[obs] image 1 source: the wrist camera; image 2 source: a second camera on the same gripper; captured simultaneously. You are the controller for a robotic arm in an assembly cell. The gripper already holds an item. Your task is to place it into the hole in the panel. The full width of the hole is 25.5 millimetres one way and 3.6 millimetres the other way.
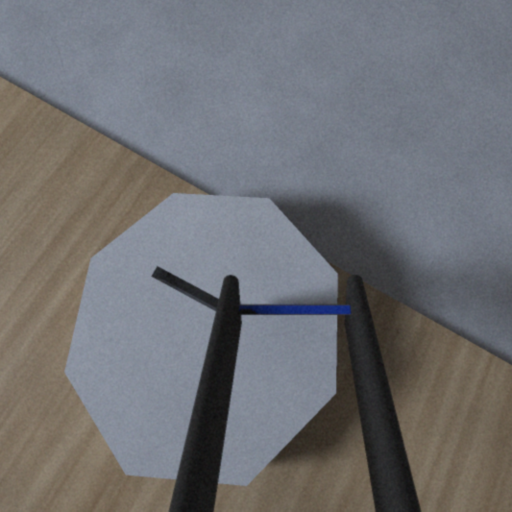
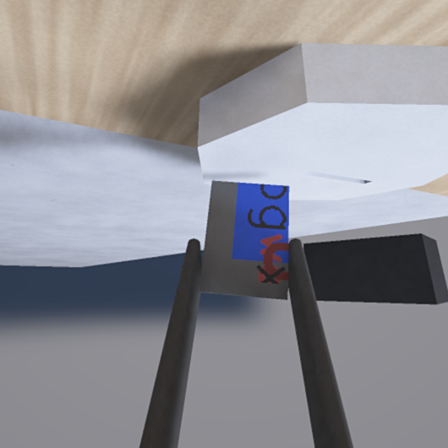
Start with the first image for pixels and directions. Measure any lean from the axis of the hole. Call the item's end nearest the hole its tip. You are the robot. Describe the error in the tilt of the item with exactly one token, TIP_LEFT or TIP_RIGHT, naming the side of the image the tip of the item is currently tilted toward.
TIP_LEFT
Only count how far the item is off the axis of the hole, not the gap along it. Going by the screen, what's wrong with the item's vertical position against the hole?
It's low
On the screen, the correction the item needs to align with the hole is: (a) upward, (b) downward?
(a) upward
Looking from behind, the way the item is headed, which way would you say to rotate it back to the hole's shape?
Clockwise.
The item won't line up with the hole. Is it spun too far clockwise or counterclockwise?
It's spun 26° too far counterclockwise.
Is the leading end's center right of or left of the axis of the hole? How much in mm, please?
Right, 29.4 mm
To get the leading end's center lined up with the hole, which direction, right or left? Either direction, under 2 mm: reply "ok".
Left
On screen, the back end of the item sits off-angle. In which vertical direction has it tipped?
Down
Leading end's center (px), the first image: (286, 307)
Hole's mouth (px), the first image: (189, 290)
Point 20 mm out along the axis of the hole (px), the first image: (169, 285)
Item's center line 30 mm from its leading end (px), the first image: (294, 309)
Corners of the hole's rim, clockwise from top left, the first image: (157, 265), (228, 304), (222, 315), (151, 276)
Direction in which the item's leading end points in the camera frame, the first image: [-0.05, 0.33, 0.94]
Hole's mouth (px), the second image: (339, 178)
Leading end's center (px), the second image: (250, 183)
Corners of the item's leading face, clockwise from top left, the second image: (211, 180), (289, 185), (288, 187), (212, 182)
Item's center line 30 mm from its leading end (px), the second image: (243, 288)
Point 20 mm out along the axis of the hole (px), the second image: (347, 240)
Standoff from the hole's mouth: 3.2 mm
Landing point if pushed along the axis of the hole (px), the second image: (250, 174)
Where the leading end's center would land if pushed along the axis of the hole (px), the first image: (286, 307)
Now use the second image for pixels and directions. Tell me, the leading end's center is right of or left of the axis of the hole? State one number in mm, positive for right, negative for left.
-28.2
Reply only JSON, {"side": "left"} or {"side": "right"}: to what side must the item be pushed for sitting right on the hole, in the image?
{"side": "right"}
